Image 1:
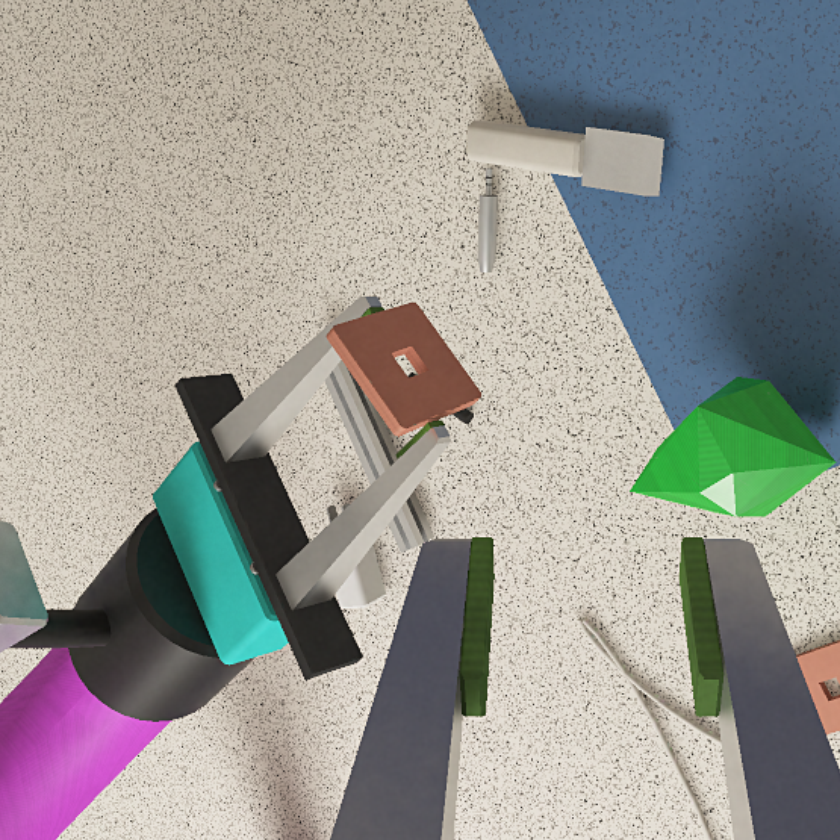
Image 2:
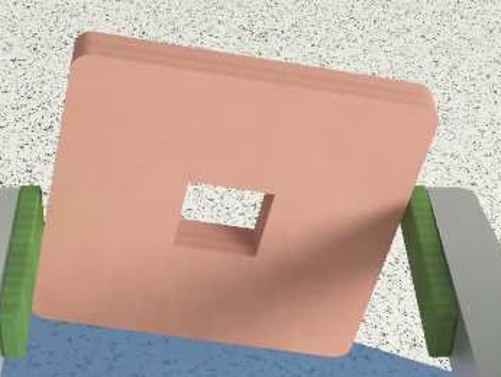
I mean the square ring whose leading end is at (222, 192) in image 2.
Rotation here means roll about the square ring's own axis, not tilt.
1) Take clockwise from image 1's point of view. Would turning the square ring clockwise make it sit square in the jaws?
Yes
